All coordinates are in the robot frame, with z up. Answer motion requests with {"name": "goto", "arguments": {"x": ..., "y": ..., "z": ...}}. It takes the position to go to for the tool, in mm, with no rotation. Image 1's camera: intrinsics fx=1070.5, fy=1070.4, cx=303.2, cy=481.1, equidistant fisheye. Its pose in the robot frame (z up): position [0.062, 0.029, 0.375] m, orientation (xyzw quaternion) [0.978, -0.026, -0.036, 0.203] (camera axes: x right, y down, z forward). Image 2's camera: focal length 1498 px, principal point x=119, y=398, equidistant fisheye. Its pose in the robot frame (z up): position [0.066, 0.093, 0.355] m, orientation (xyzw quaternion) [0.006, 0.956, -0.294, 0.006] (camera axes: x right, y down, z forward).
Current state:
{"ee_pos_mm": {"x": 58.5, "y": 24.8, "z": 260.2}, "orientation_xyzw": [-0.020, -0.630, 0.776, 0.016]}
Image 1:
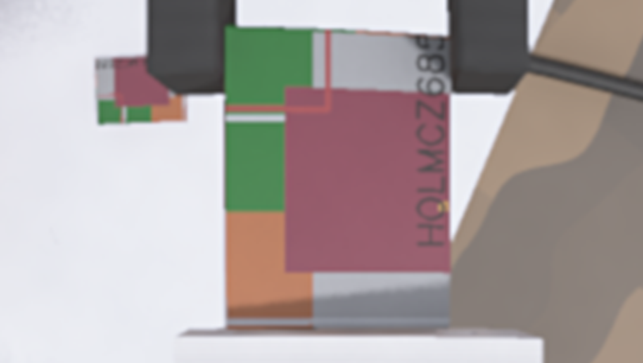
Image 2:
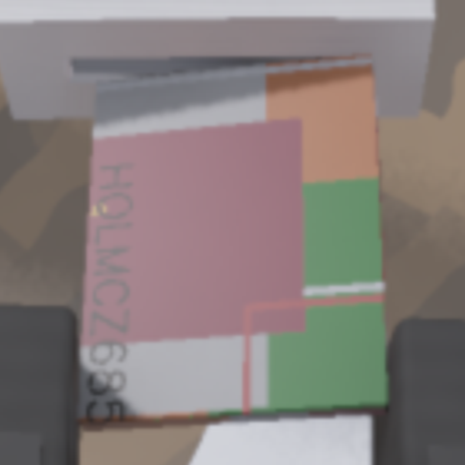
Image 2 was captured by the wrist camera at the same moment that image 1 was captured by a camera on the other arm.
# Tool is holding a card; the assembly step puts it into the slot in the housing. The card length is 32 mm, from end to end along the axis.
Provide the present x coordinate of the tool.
58.5
